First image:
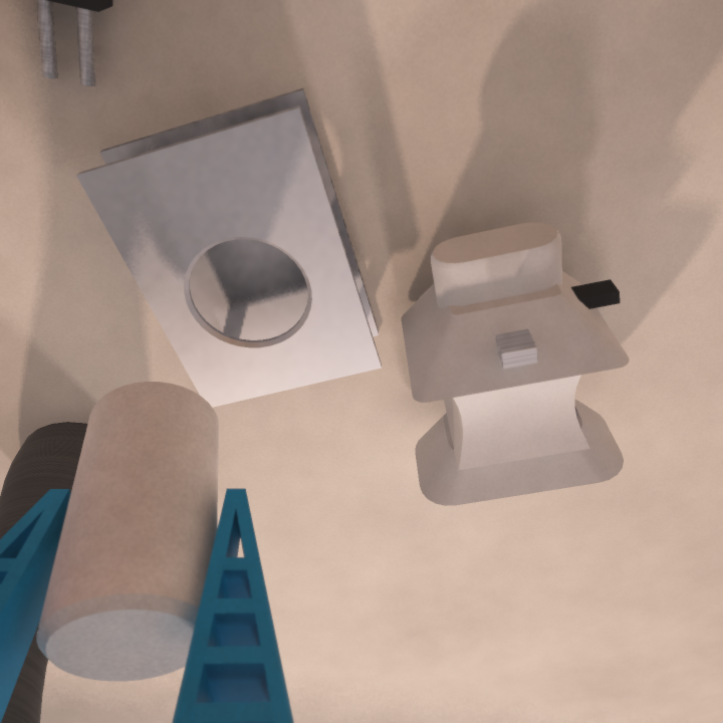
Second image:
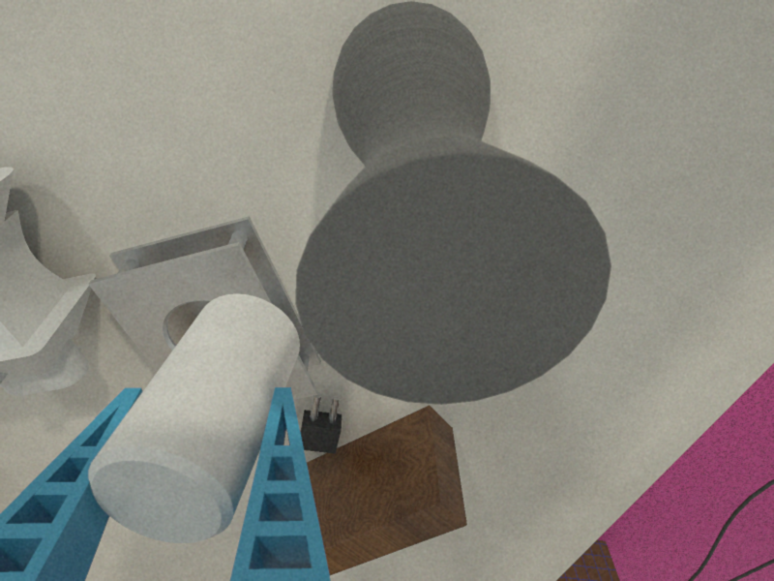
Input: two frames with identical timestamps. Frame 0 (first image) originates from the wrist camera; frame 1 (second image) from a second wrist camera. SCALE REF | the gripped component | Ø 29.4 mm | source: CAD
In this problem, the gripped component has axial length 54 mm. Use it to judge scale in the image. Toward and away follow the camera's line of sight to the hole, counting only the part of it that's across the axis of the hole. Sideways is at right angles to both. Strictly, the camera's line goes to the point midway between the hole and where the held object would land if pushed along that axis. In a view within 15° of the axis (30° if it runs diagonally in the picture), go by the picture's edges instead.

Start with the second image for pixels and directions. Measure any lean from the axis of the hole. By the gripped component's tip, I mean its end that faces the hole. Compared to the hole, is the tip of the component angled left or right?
Right.
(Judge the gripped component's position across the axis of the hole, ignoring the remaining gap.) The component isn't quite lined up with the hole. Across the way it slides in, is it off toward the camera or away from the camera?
toward
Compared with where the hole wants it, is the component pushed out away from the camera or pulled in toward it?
Pulled in
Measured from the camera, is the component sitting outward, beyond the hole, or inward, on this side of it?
Inward
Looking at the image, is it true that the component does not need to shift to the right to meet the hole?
Yes
